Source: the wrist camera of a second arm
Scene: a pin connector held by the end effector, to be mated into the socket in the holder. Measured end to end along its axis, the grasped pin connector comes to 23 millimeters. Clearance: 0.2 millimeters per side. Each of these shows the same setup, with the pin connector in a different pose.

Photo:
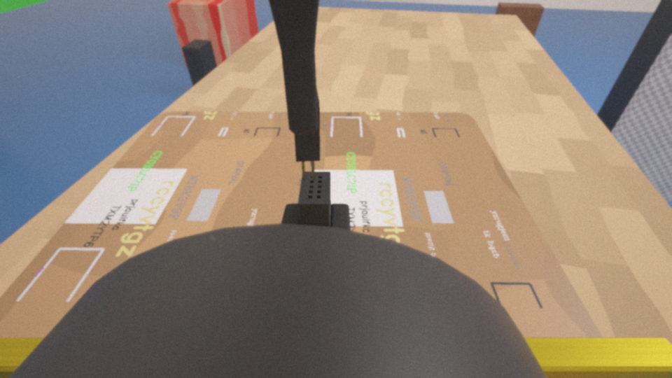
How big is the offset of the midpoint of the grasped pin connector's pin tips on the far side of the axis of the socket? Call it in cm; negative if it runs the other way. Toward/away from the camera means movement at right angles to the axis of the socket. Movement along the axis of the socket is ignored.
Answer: -0.51
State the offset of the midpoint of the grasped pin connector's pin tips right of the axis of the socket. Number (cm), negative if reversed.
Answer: -0.19
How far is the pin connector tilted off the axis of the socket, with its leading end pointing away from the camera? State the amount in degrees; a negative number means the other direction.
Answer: 0.2

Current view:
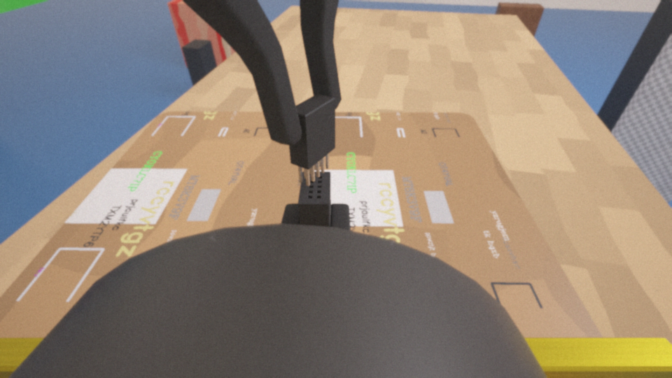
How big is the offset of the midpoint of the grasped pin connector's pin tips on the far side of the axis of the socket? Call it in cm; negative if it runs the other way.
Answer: -0.02
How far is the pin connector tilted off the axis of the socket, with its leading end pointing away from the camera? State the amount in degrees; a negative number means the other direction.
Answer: 0.0

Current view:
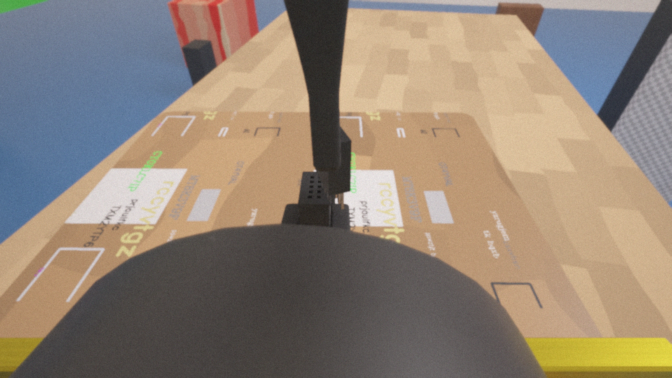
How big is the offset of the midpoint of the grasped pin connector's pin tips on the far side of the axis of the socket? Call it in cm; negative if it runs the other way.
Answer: -0.64
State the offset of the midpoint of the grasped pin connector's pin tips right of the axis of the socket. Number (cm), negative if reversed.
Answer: 0.50
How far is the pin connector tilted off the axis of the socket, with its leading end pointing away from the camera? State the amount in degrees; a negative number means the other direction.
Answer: 0.0

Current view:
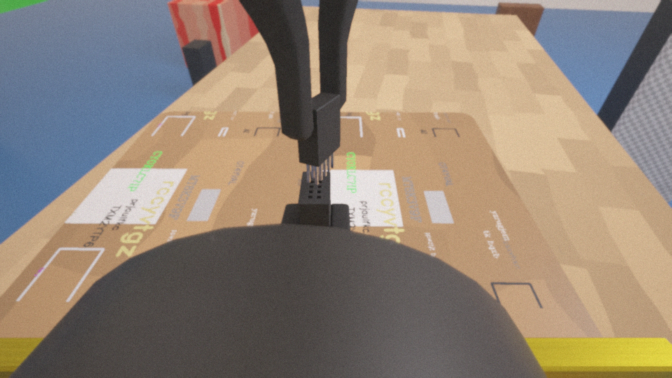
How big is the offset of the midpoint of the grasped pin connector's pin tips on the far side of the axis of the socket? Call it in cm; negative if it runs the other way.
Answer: -0.12
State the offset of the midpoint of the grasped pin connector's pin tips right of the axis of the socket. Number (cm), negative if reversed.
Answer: 0.19
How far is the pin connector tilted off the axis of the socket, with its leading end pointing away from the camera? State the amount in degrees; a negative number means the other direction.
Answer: -3.5
